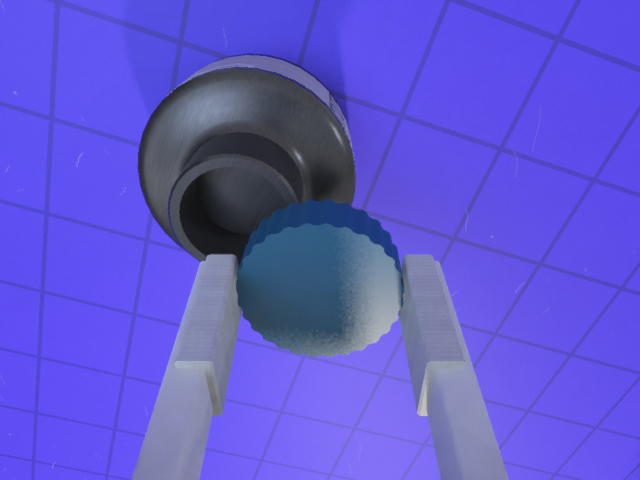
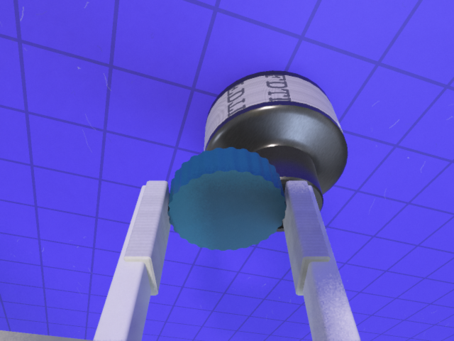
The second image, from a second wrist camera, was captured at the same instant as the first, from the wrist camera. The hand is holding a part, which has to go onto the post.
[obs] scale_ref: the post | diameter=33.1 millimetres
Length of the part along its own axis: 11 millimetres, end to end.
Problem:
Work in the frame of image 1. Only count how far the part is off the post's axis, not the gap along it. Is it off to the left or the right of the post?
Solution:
right

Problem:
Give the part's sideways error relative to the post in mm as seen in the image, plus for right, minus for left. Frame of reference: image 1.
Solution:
+23.5 mm

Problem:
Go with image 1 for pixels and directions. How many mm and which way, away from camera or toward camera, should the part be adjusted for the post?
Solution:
8.7 mm toward the camera.

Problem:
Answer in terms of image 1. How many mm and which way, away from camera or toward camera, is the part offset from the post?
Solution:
8.7 mm away from the camera.

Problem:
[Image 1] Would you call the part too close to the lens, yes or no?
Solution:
No

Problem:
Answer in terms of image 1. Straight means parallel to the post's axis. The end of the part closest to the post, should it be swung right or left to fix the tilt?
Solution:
It should be swung left.

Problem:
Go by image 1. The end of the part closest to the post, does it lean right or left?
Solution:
It leans right.

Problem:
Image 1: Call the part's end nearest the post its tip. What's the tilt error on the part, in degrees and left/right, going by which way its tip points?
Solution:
2° right

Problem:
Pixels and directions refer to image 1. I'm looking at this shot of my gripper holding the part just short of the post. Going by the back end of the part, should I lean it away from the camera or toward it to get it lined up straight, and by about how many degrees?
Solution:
Toward the camera, 3°

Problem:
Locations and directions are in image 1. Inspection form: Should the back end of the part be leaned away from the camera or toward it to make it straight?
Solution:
The back end should be leaned 3° toward the camera.
